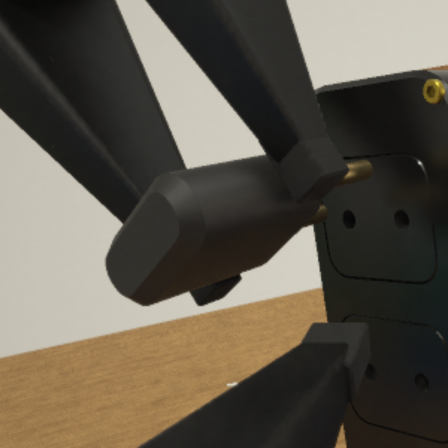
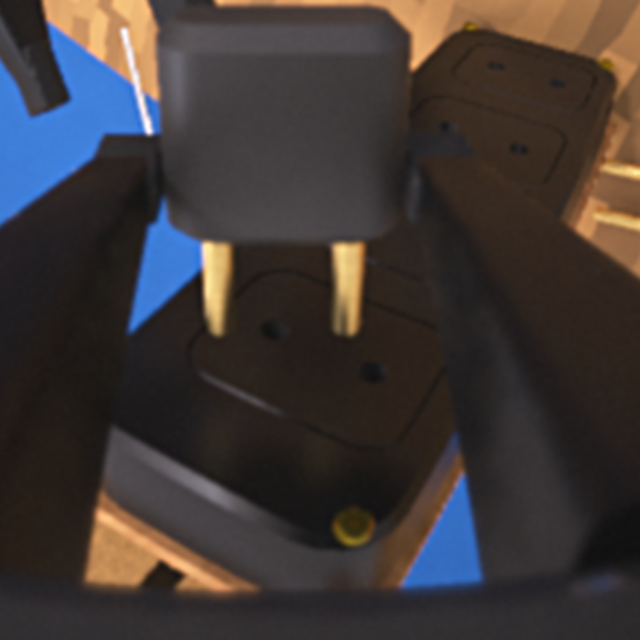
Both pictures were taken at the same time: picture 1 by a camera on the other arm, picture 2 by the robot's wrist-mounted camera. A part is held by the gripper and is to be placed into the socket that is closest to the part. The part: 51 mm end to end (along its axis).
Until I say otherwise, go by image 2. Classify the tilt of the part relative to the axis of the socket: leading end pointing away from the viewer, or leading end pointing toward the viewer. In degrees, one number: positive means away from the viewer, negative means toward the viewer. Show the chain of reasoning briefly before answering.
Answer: Leading end at [283, 328]
50 mm back along its center line: [283, 17]
If it were straight, that would be at [304, 31]
The difference has a component of 14.5 px away from the viewer
At about 3.23 px/mm, that's 14.5 / 3.23 = 4.5 mm
Its rear end leans asin(4.5 / 50) = 5° that way, so its leading end points toward the viewer
Final answer: -5
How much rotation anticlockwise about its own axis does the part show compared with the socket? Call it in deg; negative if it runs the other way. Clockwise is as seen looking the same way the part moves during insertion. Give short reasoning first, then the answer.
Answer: Across its leading end, its midline runs from [208, 328] to [358, 328]
Matched to the socket, that would run from [221, 305] to [351, 353]
So it's rolled about 31° anticlockwise
Final answer: 31
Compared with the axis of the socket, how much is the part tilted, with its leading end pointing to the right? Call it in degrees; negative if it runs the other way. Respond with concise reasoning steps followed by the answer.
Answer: Leading end at [283, 328]
50 mm back along its center line: [283, 17]
If it were straight, that would be at [304, 31]
The difference has a component of 22.9 px to the left
At about 8.04 px/mm, that's 22.9 / 8.04 = 2.8 mm
Its rear end leans asin(2.8 / 50) = 3° that way, so its leading end points to the right
Final answer: 3
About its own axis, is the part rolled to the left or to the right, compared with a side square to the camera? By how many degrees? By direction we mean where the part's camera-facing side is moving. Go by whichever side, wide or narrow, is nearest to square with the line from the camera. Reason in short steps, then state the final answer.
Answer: Across its leading end, its midline runs from [208, 328] to [358, 328]
Square to the camera, that would run from [208, 328] to [358, 328]
So it's rolled about 0°
Final answer: 0 degrees
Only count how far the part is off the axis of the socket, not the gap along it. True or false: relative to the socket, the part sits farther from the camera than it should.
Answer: False
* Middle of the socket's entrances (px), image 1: [374, 219]
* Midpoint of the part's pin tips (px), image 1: [344, 191]
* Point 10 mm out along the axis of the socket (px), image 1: [343, 226]
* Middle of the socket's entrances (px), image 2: [322, 351]
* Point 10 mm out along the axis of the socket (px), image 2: [327, 309]
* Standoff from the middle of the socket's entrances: 11.0 mm
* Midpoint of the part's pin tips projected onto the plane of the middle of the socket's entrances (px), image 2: [280, 375]
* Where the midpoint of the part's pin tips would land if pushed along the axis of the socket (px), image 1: [378, 185]
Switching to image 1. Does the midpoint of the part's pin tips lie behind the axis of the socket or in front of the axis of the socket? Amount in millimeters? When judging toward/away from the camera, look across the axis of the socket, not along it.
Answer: In front, 4.2 mm
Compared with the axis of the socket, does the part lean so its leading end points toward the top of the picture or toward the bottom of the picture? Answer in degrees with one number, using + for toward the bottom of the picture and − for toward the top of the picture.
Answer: -4
